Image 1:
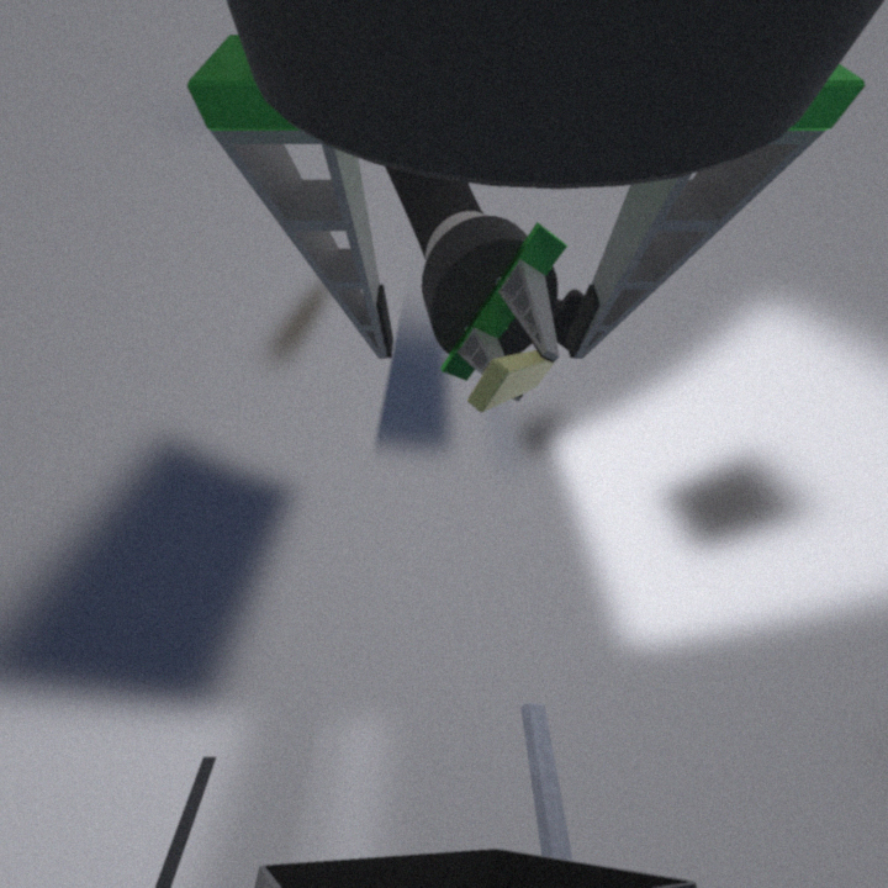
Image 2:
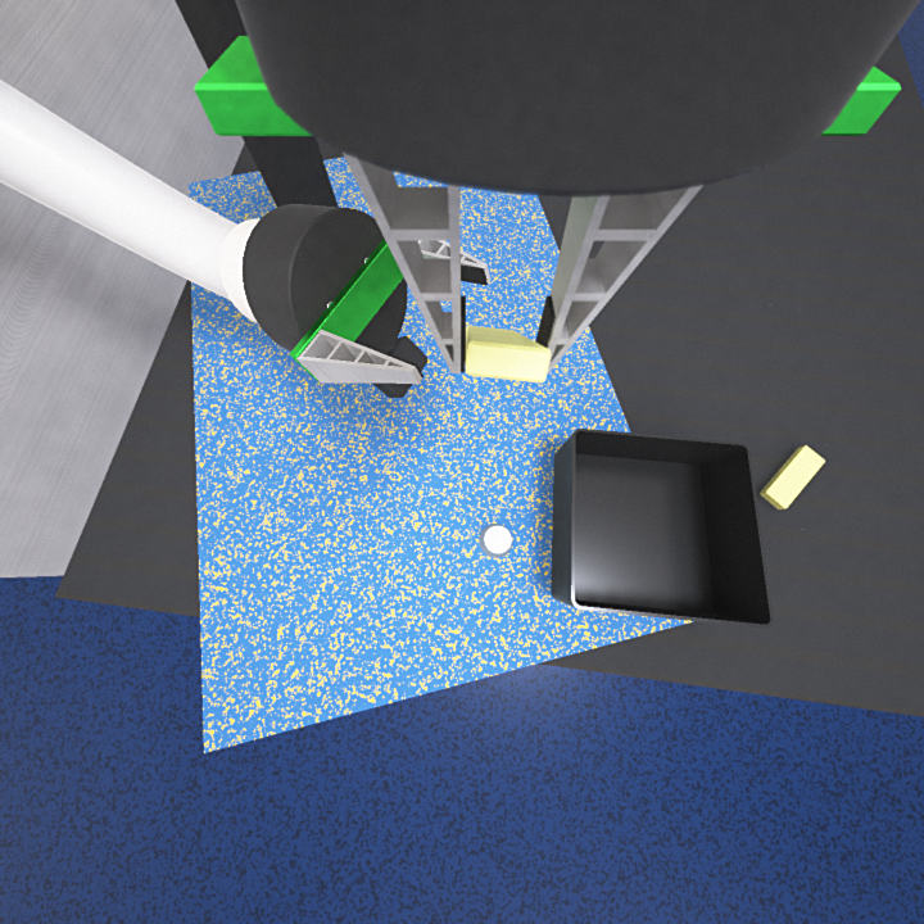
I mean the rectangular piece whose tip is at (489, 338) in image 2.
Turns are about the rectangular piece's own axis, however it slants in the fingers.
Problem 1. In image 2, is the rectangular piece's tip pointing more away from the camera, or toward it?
Away
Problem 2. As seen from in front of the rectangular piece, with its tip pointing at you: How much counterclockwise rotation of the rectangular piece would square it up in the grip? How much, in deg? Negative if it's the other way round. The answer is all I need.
-6
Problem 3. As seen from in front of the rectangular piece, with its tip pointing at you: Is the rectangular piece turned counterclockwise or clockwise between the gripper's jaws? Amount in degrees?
Counterclockwise, 6°
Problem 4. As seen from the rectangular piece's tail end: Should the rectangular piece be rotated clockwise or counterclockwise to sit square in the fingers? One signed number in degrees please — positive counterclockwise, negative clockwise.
6
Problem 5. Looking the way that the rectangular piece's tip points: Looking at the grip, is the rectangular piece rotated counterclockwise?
No
